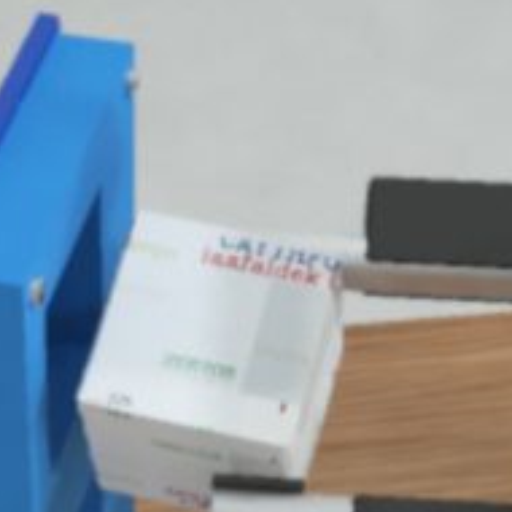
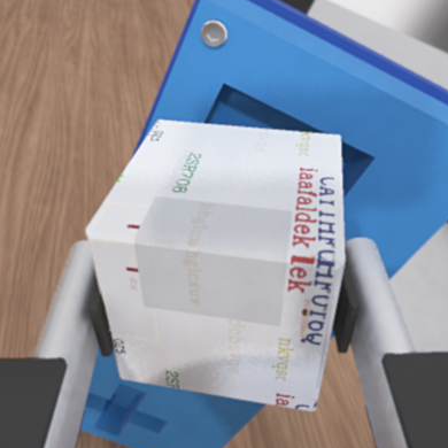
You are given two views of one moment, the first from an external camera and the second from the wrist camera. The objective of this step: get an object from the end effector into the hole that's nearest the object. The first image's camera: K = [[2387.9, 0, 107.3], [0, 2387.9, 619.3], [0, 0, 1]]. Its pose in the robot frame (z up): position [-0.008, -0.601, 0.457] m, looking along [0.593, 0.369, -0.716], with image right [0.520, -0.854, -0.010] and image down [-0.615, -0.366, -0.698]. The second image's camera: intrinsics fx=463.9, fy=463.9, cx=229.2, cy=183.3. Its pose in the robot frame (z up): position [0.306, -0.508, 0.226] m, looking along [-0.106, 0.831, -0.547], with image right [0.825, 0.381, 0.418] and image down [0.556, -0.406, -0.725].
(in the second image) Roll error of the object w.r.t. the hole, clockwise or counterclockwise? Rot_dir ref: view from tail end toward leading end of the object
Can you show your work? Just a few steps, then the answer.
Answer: Across its leading end, its midline runs from [169, 190] to [325, 207]
Matched to the hole, that would run from [174, 164] to [314, 231]
So it's rolled about 25° counterclockwise
Answer: counterclockwise
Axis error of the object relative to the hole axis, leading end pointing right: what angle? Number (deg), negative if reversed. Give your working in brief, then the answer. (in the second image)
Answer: Leading end at [245, 198]
30 mm back along its center line: [222, 289]
If it were straight, that would be at [230, 288]
The difference has a component of 7.3 px left
At about 5.15 px/mm, that's 7.3 / 5.15 = 1.4 mm
Its tail end leans asin(1.4 / 30) = 3° that way, so its leading end points right
Answer: 3
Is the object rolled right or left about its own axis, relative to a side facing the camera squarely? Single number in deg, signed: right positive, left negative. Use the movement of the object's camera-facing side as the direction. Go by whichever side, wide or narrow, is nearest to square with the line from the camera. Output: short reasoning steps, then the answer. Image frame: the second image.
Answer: Across its leading end, its midline runs from [169, 190] to [325, 207]
Square to the camera, that would run from [169, 179] to [322, 217]
So it's rolled about 10° left
Answer: -10
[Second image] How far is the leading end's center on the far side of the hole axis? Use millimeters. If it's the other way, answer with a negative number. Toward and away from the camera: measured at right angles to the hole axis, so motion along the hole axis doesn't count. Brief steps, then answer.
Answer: The second image: leading end at [245, 198], hole at [262, 183]
The first image: leading end at [114, 352], hole at [75, 331]
Let g be the gap along the axis, d the offset away from the second image's camera, and s the offset to the right in the second image
s ≈ -3.6 mm
In the second image it looks 4.1 mm out along the axis: 0.55 g + 0.83 d + 0.02 s = 4.1
In the first image it looks 8.1 mm out along the axis: 0.98 g + 0.18 d + 0.11 s = 8.1
Solving: g = 8.8 mm, d = -0.8 mm
Answer: -0.8
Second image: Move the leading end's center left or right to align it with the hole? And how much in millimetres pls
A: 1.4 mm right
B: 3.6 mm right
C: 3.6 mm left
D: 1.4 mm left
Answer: B
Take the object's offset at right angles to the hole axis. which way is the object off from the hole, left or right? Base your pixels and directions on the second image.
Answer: left
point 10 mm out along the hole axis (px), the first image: [124, 339]
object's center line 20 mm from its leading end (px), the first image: [214, 373]
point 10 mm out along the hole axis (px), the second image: [259, 206]
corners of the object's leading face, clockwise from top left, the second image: [163, 121], [335, 136], [316, 264], [174, 247]
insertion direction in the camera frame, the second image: [0.13, -0.55, 0.83]
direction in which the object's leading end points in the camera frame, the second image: [0.18, -0.57, 0.81]
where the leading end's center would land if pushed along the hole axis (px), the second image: [248, 179]
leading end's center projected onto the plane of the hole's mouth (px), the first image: [70, 345]
